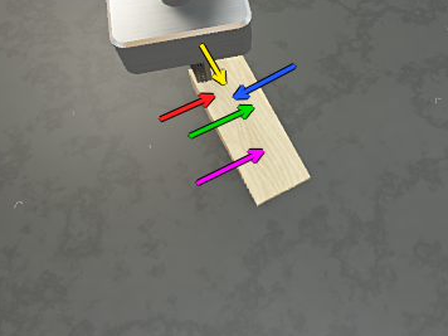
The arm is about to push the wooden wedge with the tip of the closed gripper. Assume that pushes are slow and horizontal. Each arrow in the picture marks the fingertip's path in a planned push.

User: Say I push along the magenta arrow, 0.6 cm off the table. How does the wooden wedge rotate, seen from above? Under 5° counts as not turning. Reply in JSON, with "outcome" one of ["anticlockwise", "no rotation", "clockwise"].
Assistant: {"outcome": "anticlockwise"}

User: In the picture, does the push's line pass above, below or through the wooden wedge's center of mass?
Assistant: Below it

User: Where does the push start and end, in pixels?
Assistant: From (198, 182) to (261, 151)
